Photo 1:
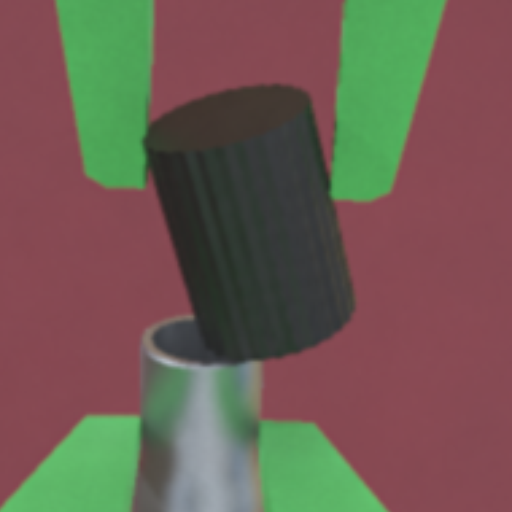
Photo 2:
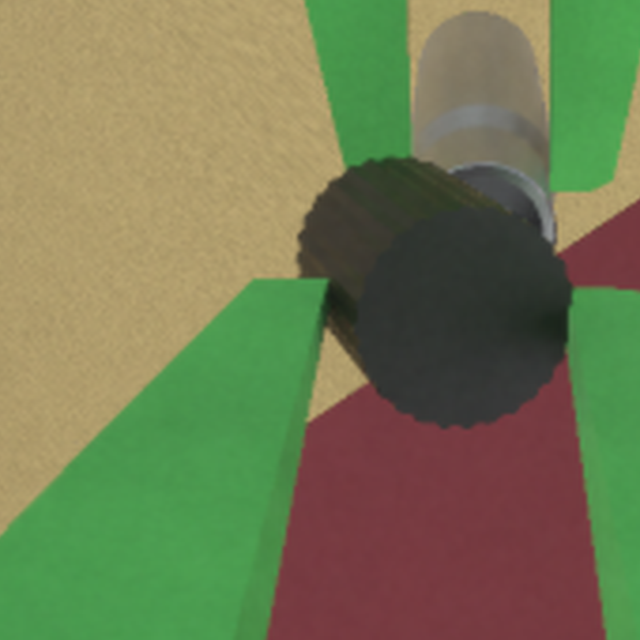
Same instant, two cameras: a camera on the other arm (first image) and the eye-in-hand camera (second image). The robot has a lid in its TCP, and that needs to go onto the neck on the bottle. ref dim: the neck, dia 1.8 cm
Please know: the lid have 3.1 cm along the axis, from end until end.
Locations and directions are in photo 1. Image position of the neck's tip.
(202, 339)
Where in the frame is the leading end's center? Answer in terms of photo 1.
(277, 317)
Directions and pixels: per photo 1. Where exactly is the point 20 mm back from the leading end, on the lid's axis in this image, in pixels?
(245, 192)
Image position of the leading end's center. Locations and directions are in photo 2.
(391, 252)
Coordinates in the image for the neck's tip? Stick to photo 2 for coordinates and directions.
(482, 235)
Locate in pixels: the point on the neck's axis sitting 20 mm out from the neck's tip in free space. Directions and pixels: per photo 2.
(483, 291)
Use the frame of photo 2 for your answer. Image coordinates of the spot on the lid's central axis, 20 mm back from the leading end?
(436, 292)
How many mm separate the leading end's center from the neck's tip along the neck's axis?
4 mm
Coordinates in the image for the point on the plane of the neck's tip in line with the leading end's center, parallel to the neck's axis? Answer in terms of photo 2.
(393, 242)
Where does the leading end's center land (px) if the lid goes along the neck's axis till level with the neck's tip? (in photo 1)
(276, 339)
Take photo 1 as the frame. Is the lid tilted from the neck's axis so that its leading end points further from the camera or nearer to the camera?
Further
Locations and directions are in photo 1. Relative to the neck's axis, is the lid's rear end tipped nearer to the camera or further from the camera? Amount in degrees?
Nearer, 5.6°
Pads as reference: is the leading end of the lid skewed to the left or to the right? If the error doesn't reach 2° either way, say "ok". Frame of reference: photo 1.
Right
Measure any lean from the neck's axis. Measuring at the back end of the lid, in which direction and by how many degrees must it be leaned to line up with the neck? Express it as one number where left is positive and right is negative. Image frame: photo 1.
-16.3°
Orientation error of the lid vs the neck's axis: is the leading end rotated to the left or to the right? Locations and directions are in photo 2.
Left
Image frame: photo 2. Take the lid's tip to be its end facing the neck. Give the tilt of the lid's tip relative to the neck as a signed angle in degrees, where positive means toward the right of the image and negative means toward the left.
-16.1°
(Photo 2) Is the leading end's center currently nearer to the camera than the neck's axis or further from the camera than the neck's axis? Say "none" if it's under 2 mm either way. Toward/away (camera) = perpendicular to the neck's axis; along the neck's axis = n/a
none
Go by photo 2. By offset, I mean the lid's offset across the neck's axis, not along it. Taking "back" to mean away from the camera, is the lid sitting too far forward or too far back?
too far back
